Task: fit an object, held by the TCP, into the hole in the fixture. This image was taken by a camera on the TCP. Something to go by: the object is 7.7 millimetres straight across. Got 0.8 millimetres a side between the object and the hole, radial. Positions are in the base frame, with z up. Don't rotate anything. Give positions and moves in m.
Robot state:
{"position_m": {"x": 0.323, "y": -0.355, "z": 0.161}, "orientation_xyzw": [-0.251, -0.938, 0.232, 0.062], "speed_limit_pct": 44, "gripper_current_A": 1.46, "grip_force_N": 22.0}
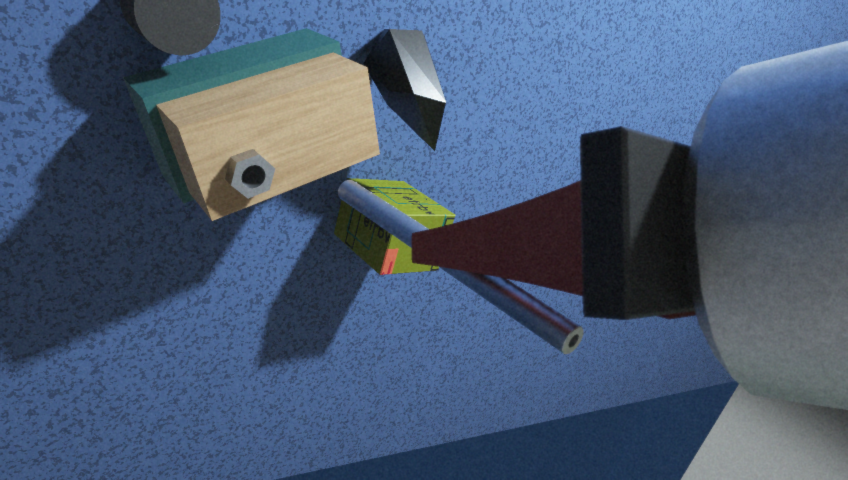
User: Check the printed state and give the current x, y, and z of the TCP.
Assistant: {"x": 0.323, "y": -0.355, "z": 0.161}
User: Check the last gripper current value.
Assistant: 1.46 A
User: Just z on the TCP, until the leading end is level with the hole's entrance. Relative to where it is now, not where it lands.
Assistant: {"x": 0.000, "y": 0.000, "z": -0.036}
